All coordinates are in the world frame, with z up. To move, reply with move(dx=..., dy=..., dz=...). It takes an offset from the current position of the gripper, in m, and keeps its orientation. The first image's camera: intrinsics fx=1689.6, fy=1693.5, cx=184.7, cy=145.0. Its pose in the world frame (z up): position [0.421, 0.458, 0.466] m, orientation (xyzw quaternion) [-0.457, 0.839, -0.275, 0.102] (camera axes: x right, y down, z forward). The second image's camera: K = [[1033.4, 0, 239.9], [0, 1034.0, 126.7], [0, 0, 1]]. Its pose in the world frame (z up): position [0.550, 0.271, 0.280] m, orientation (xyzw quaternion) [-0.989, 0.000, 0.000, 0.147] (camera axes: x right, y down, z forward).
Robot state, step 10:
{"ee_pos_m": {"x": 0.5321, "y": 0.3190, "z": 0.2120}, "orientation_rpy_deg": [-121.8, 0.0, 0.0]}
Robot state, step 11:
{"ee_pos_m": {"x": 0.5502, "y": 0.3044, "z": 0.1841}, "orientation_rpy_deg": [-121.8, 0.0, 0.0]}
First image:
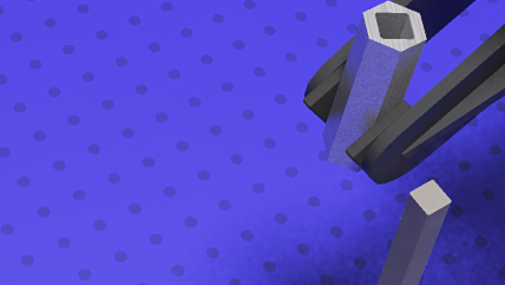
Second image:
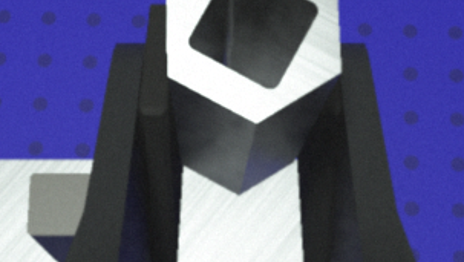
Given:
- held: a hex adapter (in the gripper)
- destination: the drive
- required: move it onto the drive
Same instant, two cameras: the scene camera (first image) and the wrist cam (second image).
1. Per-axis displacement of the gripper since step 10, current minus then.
{"x": 0.0181, "y": -0.0146, "z": -0.0279}
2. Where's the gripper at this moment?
{"x": 0.5502, "y": 0.3044, "z": 0.1841}
